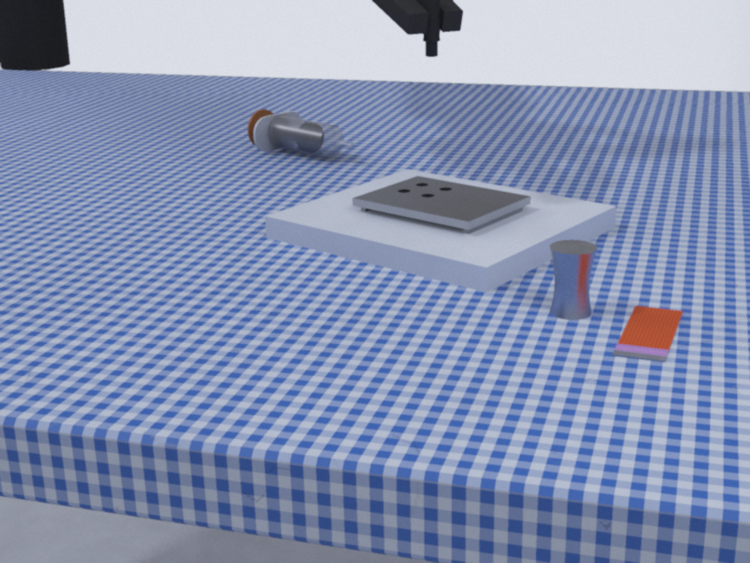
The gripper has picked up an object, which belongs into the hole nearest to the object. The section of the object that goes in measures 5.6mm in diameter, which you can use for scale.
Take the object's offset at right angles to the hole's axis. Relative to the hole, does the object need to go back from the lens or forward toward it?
Back from the lens, 4 mm.

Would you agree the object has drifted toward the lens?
Yes

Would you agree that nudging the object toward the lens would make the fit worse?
Yes

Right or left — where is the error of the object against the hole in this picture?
Right
